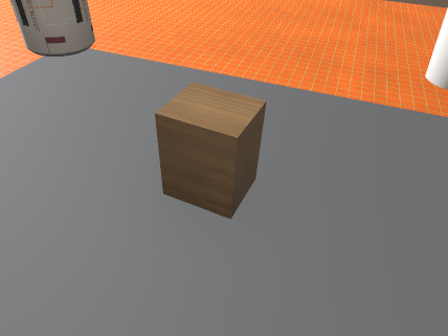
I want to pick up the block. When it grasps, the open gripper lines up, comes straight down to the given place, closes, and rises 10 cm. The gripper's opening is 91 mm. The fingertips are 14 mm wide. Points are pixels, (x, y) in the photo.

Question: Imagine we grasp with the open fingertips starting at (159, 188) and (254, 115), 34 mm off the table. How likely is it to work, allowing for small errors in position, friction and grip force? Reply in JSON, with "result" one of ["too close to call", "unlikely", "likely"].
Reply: {"result": "likely"}
